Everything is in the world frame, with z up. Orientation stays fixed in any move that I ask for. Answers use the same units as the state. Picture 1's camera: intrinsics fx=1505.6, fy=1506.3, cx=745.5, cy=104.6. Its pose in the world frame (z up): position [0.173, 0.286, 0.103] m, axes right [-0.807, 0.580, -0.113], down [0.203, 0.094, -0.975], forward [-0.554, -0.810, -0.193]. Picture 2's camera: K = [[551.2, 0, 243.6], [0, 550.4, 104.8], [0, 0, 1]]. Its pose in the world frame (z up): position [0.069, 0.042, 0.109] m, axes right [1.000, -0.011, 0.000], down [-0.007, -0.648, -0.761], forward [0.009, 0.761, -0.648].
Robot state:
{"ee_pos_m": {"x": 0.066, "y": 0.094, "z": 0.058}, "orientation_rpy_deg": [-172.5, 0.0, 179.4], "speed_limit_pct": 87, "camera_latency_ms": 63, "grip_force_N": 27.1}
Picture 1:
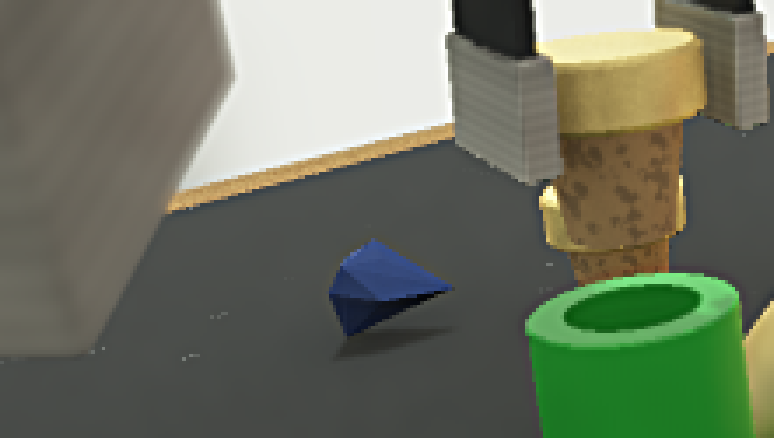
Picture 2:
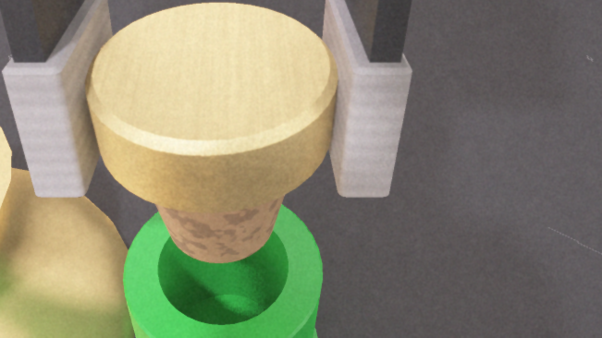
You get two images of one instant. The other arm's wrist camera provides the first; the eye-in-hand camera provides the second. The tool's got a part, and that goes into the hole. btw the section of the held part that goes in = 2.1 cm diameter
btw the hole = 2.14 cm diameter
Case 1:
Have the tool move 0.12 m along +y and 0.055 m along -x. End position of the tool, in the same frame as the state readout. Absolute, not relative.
{"x": 0.011, "y": 0.214, "z": 0.058}
